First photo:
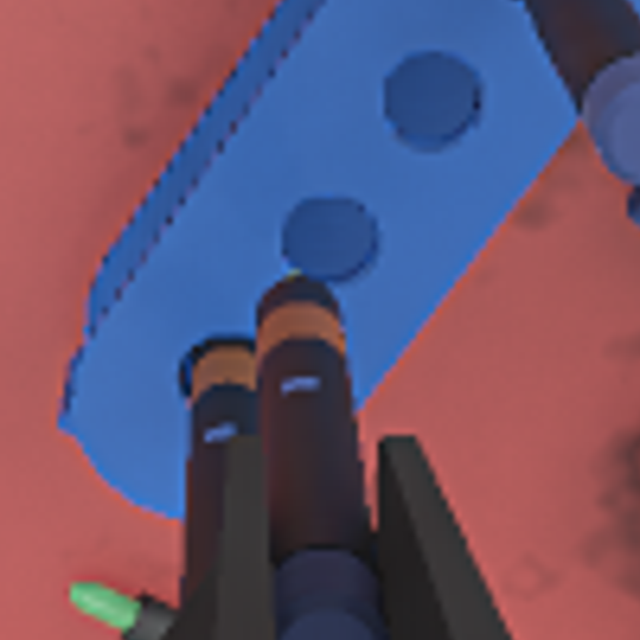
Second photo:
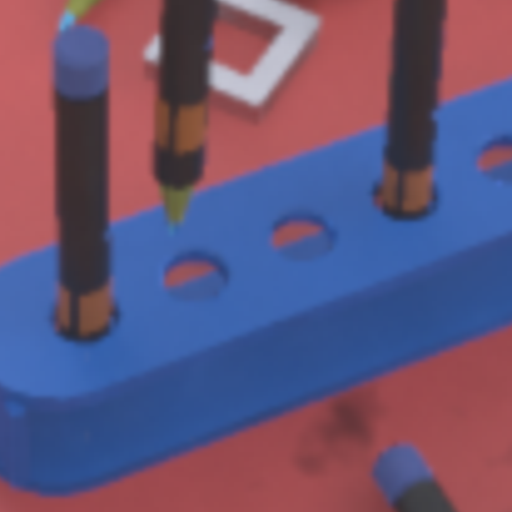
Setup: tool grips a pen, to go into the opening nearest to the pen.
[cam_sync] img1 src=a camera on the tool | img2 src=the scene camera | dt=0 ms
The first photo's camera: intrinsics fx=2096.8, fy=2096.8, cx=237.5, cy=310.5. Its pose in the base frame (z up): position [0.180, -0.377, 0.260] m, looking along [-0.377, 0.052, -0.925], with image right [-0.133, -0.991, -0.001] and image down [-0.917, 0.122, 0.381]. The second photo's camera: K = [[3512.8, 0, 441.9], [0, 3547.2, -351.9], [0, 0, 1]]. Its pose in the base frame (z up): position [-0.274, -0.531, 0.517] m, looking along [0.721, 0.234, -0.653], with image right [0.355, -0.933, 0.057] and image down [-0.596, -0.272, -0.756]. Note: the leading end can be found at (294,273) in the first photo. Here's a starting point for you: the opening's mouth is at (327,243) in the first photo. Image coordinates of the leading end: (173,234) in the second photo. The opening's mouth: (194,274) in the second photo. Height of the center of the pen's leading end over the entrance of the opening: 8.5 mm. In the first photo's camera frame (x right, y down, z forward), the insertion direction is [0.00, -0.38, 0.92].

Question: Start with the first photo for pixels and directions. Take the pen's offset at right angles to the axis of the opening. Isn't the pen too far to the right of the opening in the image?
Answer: No
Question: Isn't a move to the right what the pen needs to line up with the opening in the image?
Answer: Yes
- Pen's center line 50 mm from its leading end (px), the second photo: (187,24)
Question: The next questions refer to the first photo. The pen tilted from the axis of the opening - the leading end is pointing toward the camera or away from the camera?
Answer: Away
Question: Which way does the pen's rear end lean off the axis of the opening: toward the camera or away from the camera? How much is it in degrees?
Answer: Toward, 4°
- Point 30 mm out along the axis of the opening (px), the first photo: (338,344)
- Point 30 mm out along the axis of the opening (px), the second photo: (196,160)
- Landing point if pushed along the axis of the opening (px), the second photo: (173,266)
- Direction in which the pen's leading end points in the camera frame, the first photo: [0.00, -0.31, 0.95]
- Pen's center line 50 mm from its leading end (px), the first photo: (308,435)
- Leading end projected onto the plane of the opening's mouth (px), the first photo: (292,247)
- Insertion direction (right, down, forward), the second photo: [-0.06, 0.76, 0.65]
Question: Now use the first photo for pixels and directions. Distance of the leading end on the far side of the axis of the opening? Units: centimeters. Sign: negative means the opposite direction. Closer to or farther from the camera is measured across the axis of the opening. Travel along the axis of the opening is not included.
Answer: 0.00
